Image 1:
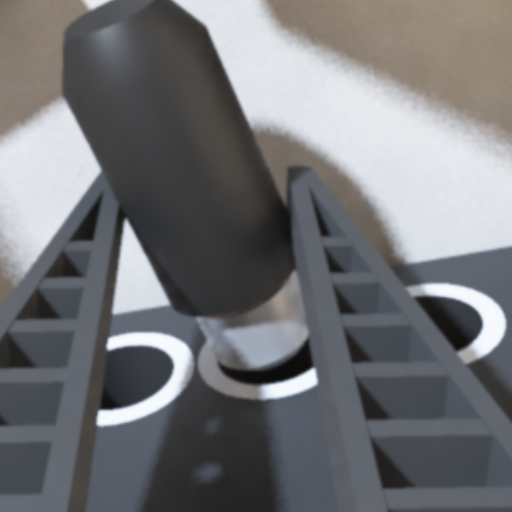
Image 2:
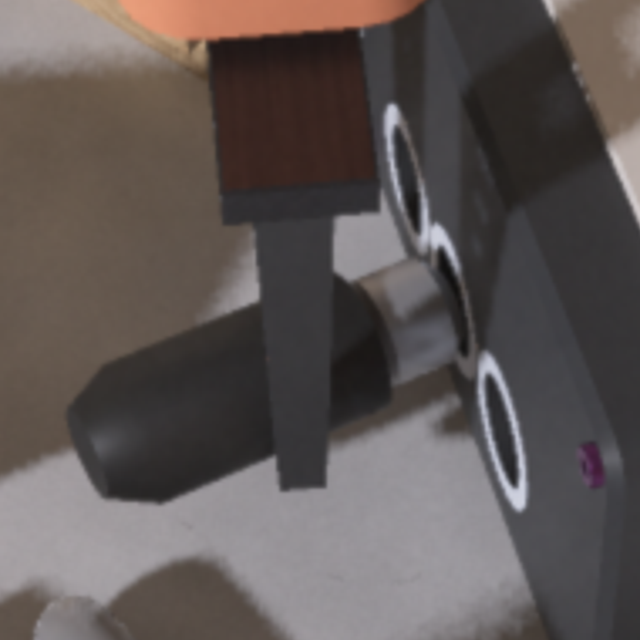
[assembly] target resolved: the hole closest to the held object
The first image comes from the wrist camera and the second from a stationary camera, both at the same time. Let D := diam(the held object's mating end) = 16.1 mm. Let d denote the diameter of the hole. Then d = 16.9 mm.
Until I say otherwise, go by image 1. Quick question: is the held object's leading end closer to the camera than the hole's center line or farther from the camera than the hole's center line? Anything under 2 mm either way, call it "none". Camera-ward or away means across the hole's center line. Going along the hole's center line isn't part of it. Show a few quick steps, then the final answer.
Image 1: tip at (269, 345), hole at (271, 351)
Image 2: tip at (444, 303), hole at (453, 301)
Let g be the gap along the axis, d the offset away from image 1's camera, and s the offset to the right in image 1
s ≈ -0.1 mm
In image 1 it looks 1.0 mm out along the axis: 0.83 g + 0.56 d = 1.0
In image 2 it looks 0.0 mm across the axis (down is positive): 0.62 d - 0.78 s = 0.0
Solving: g = 1.3 mm, d = -0.1 mm
Final answer: none
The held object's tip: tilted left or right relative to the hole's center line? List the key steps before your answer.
Tip at (269, 345)
50 mm back along its center line: (130, 52)
If it were straight, that would be at (205, 28)
The difference has a component of 78.6 px left
At about 7.64 px/mm, that's 78.6 / 7.64 = 10.3 mm
Its back end leans asin(10.3 / 50) = 12° that way, so its tip points right
Final answer: right
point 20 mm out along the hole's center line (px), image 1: (248, 236)
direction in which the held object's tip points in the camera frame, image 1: [0.39, 0.83, 0.39]
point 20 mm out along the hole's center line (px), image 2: (317, 332)
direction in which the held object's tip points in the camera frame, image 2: [0.88, -0.37, 0.30]
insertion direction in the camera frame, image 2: [0.96, -0.22, 0.18]
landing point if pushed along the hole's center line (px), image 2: (453, 301)
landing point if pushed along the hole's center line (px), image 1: (271, 352)
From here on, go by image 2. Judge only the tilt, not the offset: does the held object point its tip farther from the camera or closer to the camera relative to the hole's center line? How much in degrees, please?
farther, 7°
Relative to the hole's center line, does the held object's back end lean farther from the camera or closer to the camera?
closer
